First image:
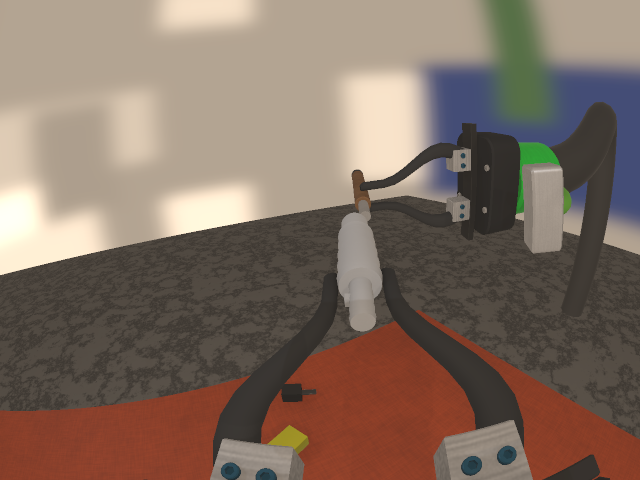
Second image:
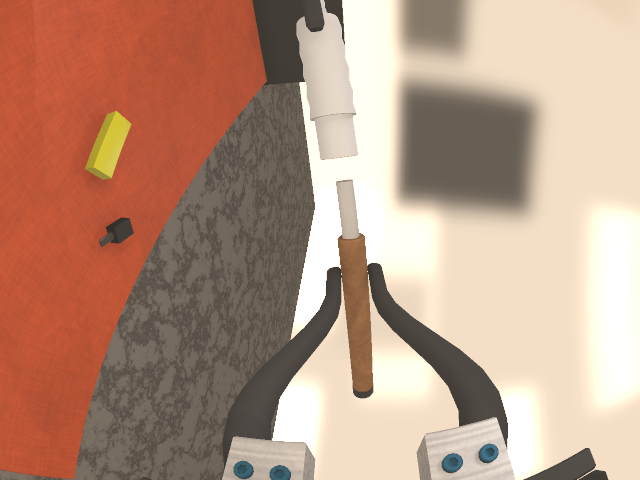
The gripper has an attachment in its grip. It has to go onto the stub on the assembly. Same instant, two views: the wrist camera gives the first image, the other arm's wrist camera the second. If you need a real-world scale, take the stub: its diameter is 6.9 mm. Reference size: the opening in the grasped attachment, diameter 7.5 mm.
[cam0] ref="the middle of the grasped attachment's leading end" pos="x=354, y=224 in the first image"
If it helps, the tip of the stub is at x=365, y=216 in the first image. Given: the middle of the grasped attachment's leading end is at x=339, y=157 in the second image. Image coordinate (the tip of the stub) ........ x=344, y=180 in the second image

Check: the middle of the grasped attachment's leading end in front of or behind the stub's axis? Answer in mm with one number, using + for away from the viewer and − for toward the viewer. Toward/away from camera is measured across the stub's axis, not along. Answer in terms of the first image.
+0.7

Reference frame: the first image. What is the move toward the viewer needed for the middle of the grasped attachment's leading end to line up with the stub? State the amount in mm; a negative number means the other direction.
+0.7
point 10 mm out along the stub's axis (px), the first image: x=366, y=222
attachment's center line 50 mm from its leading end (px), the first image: x=359, y=271
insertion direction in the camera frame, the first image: [0.10, -0.43, 0.90]
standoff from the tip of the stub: 9.1 mm
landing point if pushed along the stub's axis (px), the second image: x=342, y=179
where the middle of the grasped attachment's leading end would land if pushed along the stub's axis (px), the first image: x=354, y=219

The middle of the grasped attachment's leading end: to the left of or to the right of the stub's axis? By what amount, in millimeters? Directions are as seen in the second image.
left, 0.9 mm

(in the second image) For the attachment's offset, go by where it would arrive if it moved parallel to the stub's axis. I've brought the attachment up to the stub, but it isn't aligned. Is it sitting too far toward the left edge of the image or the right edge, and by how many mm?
The left edge, 0.9 mm
